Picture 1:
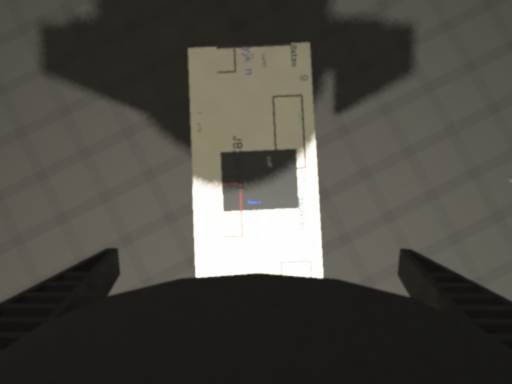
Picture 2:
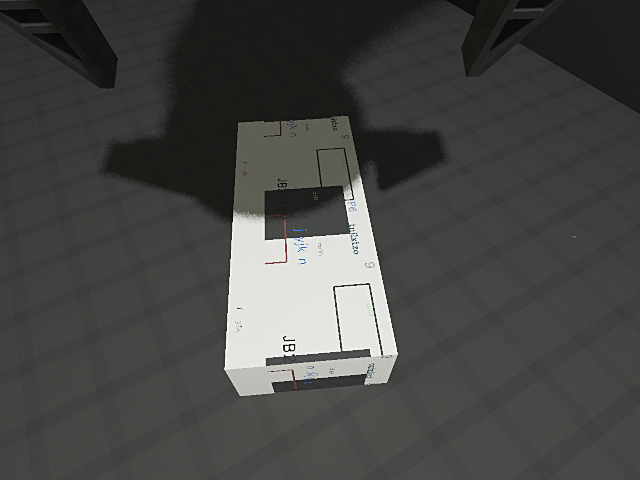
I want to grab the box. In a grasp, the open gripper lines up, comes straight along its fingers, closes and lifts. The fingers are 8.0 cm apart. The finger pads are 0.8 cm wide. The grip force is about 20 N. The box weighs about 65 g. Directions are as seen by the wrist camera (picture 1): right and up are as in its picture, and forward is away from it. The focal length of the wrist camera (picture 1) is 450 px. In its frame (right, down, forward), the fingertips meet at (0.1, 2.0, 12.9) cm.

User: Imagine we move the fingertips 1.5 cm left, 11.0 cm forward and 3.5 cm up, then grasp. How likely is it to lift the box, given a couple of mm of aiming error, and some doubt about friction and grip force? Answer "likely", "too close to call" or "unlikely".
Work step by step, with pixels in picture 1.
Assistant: Open fingertips: (154, 163) and (305, 163)
Their height above the table: 1.1 cm
Way in: a finger hits the box at (309, 181).
Answer: unlikely

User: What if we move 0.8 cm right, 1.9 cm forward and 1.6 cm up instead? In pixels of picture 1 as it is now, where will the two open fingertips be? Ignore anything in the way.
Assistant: (160, 204) and (404, 205)

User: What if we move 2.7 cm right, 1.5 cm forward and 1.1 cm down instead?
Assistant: (216, 286) and (466, 287)

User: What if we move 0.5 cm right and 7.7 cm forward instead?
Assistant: (182, 235) and (356, 235)

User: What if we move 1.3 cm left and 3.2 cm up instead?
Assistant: (74, 151) and (354, 151)

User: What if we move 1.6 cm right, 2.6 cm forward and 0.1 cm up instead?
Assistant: (189, 246) and (421, 247)
